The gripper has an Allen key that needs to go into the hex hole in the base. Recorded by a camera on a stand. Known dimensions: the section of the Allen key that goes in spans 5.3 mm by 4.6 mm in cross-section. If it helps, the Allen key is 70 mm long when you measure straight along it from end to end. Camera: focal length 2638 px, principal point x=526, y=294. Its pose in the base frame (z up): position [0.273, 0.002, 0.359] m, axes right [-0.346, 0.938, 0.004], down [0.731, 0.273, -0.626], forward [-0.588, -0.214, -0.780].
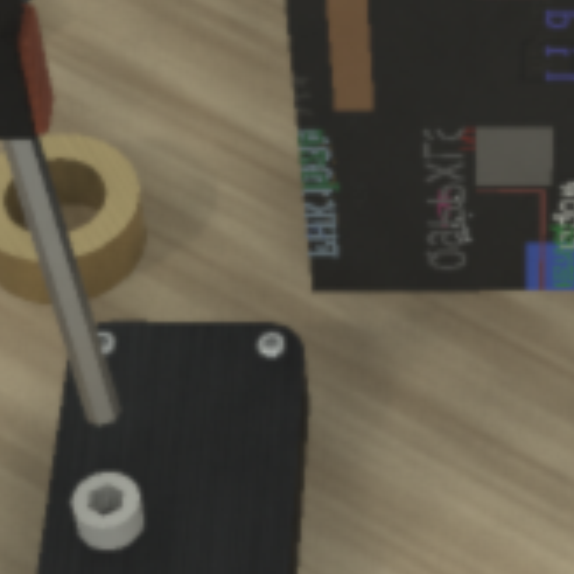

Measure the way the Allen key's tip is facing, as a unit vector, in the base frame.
[0.26, 0.28, -0.92]

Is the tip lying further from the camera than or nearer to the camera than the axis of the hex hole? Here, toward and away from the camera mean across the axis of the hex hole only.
further

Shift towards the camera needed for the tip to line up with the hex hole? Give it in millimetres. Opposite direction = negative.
7.0

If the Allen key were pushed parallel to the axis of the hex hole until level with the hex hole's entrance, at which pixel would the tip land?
x=113, y=460

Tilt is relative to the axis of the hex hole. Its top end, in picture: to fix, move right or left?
right

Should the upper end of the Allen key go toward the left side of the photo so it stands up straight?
No

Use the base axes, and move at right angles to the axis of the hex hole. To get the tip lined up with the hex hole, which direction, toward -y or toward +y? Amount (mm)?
2.1 mm +y

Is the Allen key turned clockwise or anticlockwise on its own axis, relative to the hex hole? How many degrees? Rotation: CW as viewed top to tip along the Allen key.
Unclear from this view: probably between 38 degrees clockwise and 8 degrees clockwise. I'd look again from closer, or from another side.

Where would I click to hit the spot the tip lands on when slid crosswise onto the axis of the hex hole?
x=96, y=456

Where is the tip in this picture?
x=104, y=417

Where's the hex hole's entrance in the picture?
x=105, y=499

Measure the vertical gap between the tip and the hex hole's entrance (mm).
11.5

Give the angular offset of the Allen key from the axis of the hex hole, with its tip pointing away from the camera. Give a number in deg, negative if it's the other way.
-22

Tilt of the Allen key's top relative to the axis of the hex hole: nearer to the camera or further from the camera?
further

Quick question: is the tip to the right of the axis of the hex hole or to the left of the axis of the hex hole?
right

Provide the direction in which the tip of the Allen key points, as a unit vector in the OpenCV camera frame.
[0.17, 0.85, 0.51]

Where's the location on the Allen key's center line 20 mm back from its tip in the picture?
x=71, y=307

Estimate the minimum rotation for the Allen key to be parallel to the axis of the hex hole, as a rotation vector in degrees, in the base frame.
[-16, 15, 0]
